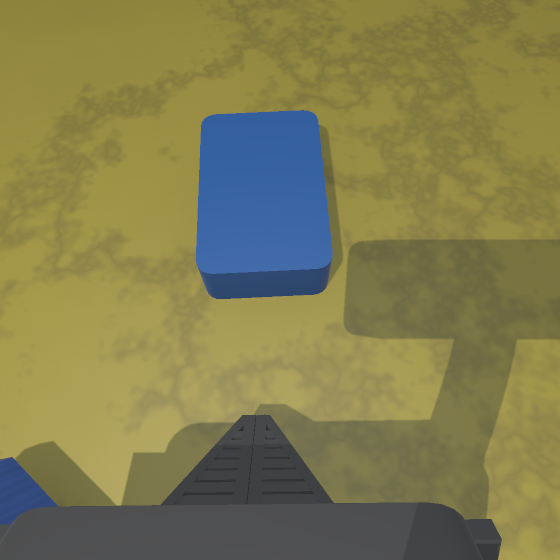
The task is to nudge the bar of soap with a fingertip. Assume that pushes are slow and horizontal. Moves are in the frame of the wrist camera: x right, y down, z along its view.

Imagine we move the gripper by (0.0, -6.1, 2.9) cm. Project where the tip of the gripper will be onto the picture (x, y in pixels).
(259, 243)

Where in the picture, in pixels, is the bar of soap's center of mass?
(263, 201)

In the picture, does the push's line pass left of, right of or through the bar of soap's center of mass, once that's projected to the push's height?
Through it

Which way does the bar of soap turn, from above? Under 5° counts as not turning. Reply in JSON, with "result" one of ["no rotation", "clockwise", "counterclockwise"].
{"result": "no rotation"}

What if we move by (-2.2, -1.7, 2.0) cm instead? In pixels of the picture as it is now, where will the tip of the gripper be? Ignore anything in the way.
(199, 358)

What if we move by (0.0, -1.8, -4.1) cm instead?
(247, 397)
